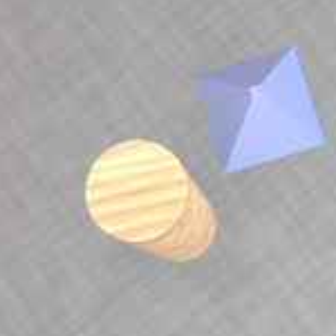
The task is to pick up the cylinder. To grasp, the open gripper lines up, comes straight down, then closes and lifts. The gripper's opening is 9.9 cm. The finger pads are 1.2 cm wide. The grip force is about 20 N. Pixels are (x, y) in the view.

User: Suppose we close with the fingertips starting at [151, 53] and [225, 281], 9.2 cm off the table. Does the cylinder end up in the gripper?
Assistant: No.
